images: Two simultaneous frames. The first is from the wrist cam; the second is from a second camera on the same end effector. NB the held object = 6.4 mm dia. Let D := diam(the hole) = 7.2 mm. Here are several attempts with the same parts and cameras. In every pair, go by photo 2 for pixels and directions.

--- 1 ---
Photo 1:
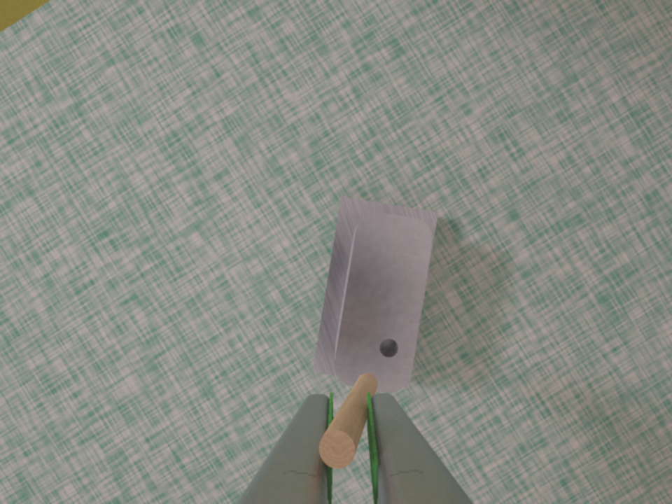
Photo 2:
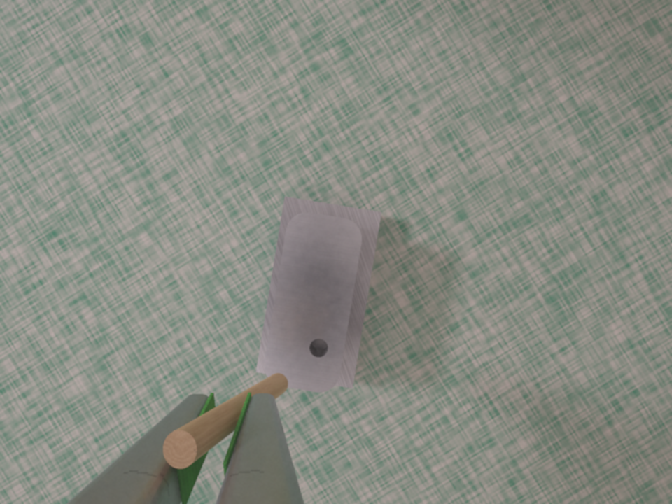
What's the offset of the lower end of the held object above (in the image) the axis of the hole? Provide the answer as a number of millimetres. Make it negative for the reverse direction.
-2.8
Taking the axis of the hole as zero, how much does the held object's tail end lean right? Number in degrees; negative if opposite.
-9
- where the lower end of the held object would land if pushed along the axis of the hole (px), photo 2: (291, 355)

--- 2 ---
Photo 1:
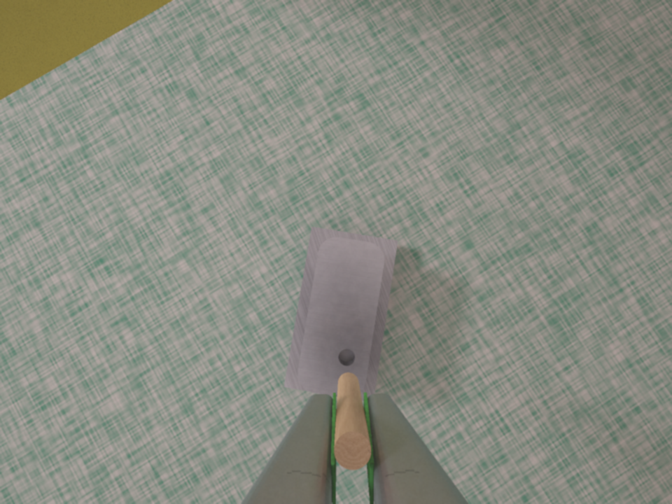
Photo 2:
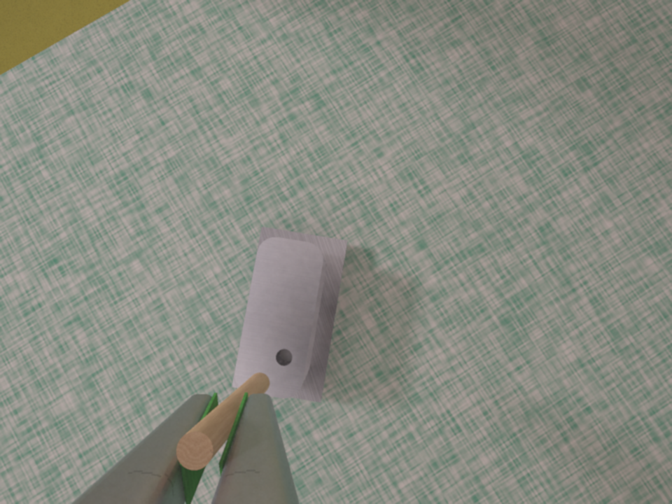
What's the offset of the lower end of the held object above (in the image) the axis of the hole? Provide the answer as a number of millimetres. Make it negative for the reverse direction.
0.0
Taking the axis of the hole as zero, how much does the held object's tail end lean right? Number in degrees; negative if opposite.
0
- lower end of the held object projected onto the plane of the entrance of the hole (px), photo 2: (284, 357)

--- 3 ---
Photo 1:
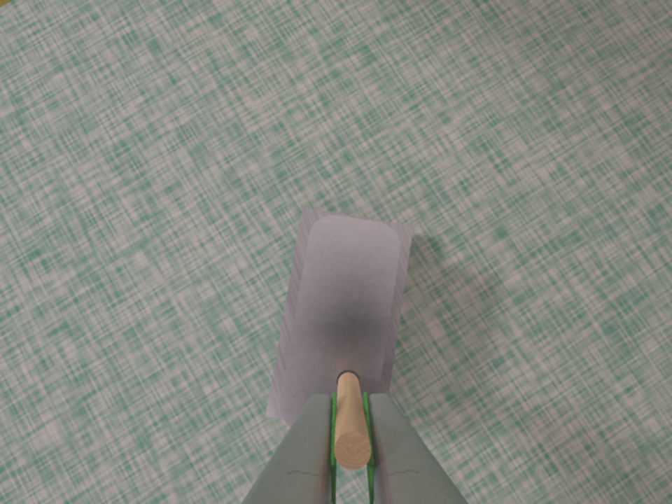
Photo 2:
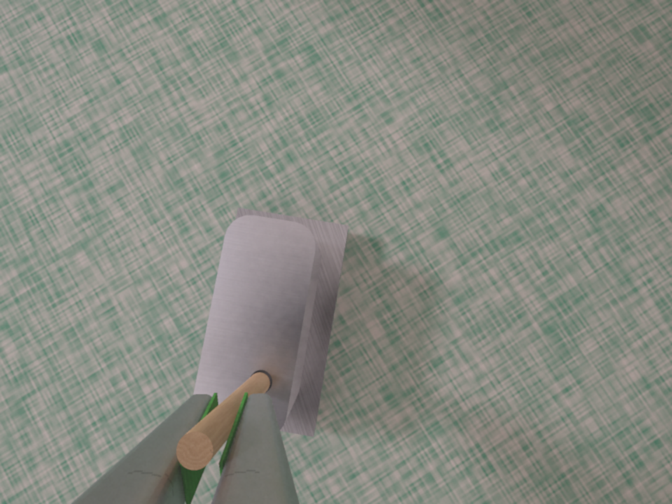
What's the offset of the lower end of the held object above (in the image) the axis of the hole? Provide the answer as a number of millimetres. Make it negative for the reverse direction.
0.0
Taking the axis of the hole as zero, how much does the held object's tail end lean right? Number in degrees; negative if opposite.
0
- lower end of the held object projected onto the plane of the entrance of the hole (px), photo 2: (260, 381)
